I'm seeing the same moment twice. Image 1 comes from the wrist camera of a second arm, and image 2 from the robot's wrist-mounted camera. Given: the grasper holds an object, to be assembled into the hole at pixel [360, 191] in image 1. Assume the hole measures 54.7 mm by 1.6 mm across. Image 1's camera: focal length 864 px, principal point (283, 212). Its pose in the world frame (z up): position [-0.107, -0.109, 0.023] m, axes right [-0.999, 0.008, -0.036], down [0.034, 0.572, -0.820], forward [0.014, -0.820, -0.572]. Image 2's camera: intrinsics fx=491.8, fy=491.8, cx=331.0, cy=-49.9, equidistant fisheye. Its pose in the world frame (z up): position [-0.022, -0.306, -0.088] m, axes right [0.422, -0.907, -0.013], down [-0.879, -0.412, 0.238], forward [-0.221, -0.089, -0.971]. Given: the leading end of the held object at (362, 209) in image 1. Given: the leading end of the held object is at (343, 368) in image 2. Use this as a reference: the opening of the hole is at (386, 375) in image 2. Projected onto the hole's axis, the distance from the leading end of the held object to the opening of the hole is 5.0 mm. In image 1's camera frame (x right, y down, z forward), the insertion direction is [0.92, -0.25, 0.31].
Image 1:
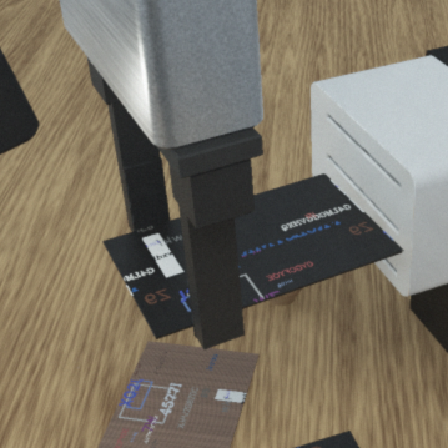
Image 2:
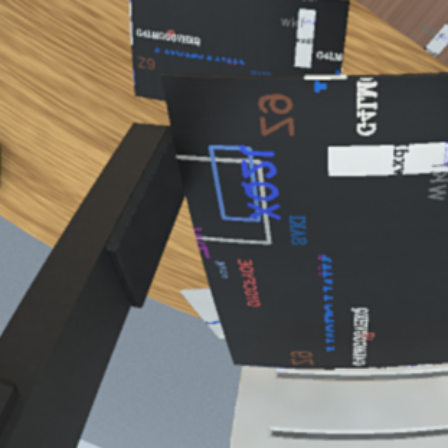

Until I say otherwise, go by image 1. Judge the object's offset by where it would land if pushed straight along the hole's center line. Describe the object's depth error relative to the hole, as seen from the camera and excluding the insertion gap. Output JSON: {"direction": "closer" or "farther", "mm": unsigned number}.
{"direction": "closer", "mm": 8.7}

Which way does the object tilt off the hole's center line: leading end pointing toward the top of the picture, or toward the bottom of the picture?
Up

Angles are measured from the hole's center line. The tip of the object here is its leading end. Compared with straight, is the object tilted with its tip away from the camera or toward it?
It's tilted with its tip away from the camera.

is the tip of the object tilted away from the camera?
yes
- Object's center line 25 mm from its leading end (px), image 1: (298, 230)
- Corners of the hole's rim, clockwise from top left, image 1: (328, 155), (396, 228), (396, 232), (328, 158)
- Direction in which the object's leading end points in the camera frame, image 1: [0.89, -0.28, 0.34]
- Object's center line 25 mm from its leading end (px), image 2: (343, 318)
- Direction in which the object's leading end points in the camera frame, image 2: [0.02, 0.97, 0.23]
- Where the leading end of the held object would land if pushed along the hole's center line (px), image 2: (342, 376)
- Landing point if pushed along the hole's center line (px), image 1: (374, 206)
